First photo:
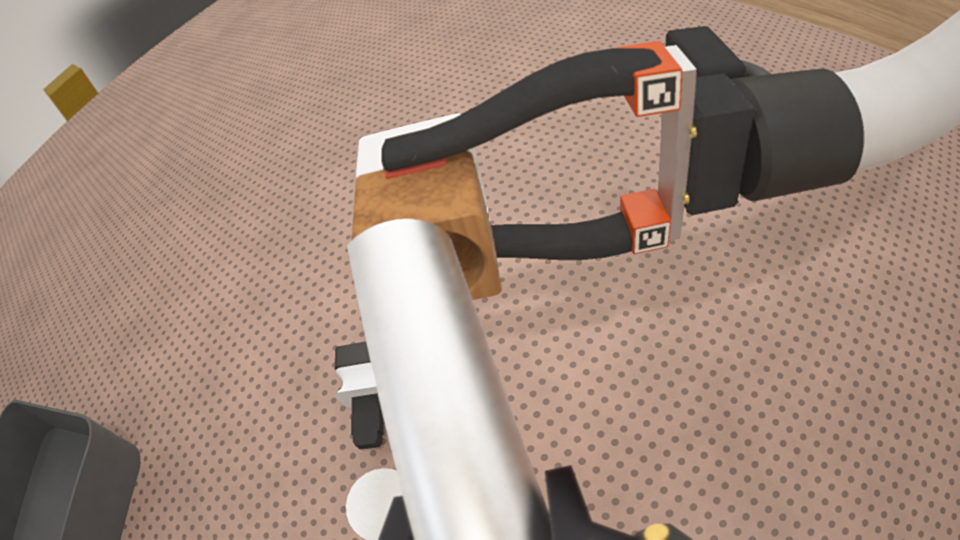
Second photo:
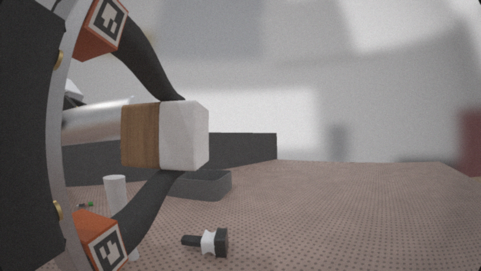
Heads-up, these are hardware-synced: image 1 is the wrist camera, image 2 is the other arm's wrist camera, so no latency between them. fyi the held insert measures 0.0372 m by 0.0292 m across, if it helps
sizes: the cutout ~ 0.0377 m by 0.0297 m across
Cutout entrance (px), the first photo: (430, 270)
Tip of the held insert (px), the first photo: (395, 258)
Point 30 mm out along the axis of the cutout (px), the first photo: (436, 343)
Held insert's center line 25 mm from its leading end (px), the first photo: (412, 323)
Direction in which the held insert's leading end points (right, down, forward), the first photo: [-0.28, -0.77, 0.57]
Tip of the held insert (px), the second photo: (136, 116)
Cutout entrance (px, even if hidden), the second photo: (136, 135)
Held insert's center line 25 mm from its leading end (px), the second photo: (113, 119)
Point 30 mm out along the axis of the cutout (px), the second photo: (111, 135)
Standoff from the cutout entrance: 6 mm
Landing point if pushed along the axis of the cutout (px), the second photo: (142, 116)
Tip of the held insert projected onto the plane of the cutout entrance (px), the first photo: (395, 243)
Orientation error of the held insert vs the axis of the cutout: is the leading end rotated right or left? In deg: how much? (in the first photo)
11° left
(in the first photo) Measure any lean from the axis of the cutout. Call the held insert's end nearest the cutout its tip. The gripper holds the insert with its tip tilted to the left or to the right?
The tip is tilted to the left.
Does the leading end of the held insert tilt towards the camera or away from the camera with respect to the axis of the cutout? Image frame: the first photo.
Towards
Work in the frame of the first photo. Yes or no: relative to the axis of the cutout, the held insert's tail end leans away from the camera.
Yes
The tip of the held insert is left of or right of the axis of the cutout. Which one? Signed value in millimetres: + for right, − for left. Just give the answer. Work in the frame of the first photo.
-12
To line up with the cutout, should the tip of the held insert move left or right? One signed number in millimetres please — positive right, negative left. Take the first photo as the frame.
12
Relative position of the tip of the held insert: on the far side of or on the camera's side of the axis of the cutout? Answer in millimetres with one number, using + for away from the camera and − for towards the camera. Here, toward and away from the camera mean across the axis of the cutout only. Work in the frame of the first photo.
-14
